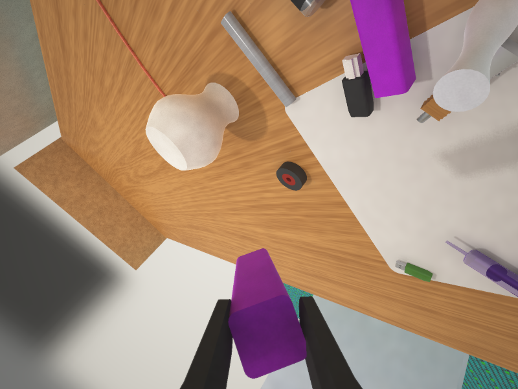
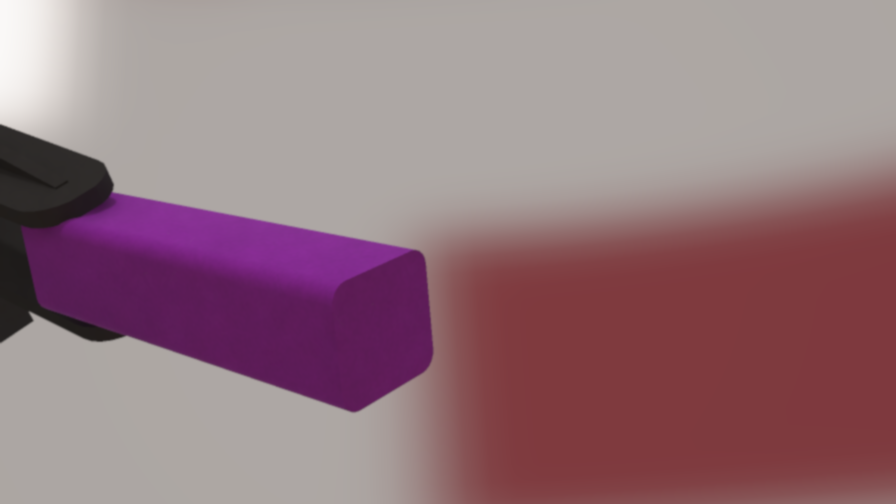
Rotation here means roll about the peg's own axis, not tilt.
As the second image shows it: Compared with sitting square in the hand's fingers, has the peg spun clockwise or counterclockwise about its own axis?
Clockwise

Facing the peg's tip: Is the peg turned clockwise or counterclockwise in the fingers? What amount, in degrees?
16.8° clockwise

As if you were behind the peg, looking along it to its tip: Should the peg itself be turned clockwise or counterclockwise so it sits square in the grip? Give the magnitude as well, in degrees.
16.8° clockwise
